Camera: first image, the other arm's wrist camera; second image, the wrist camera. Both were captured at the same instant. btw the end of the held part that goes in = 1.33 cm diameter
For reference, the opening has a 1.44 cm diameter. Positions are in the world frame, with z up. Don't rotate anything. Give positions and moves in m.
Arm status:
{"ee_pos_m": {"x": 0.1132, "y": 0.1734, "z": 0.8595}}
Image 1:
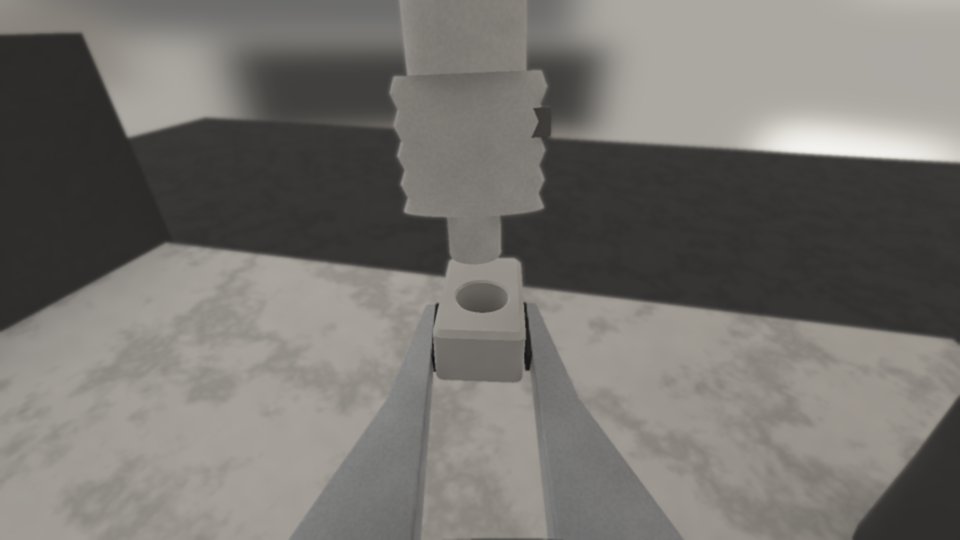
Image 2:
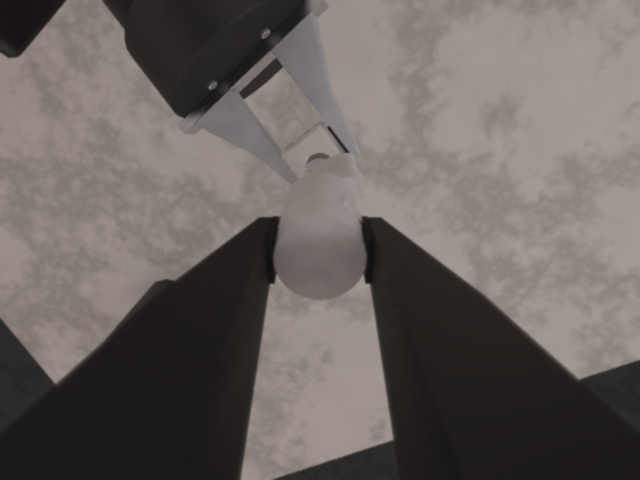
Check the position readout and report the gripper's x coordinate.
0.1132
